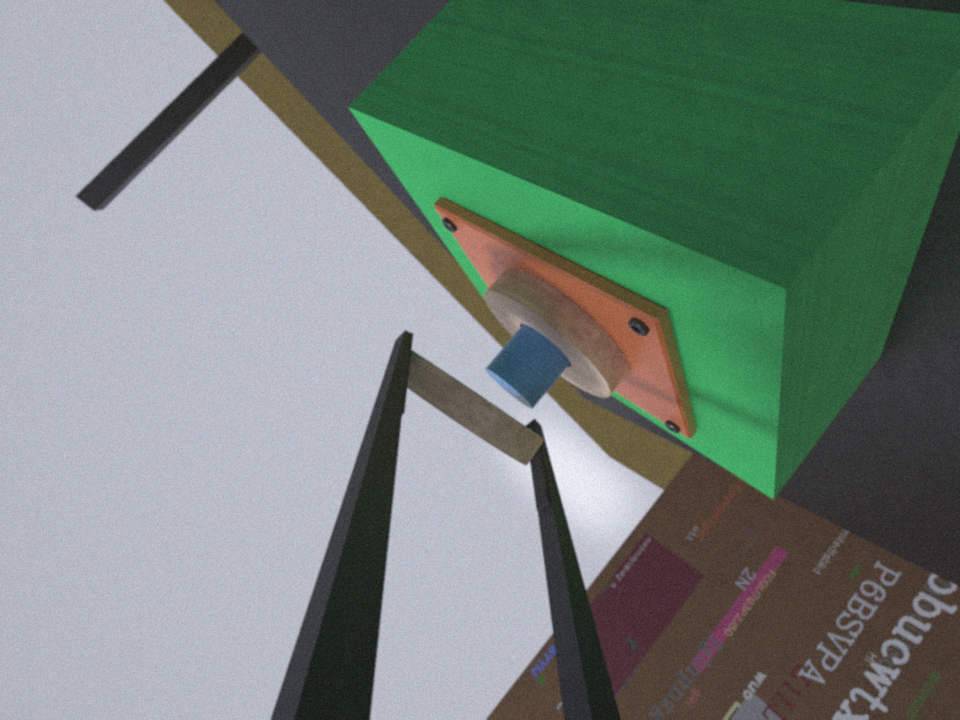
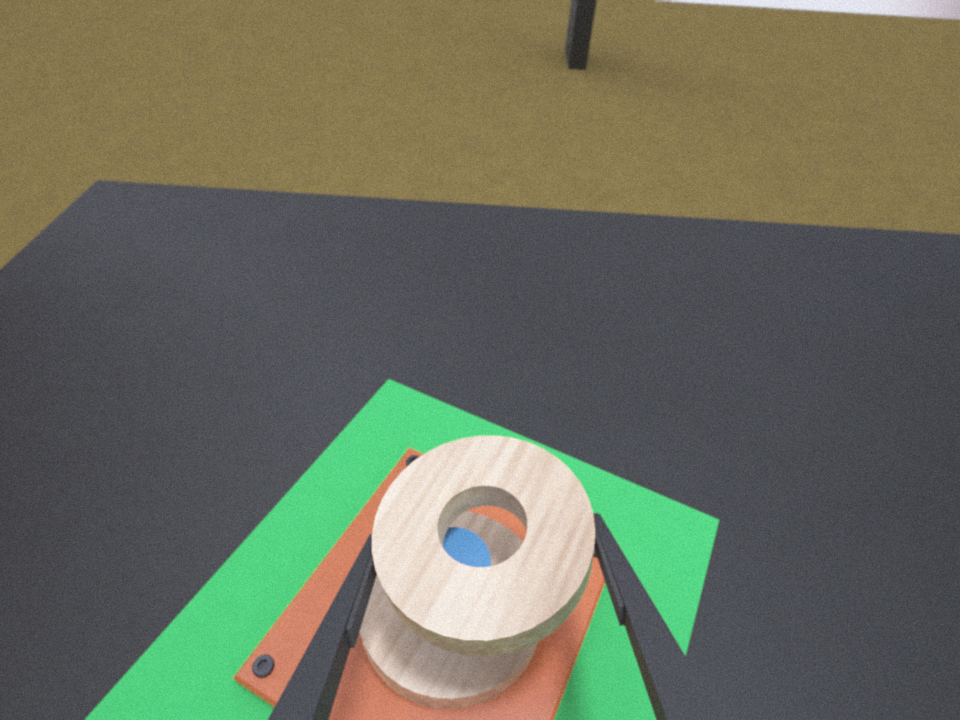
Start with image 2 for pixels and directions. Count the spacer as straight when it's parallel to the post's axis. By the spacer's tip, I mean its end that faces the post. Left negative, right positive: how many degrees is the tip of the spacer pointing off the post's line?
7°

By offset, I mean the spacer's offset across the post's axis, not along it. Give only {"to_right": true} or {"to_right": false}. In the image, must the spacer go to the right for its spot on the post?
{"to_right": false}

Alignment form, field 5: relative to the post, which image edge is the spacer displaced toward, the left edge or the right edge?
Right edge

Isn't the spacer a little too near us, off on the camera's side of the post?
No

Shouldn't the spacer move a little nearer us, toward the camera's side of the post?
Yes
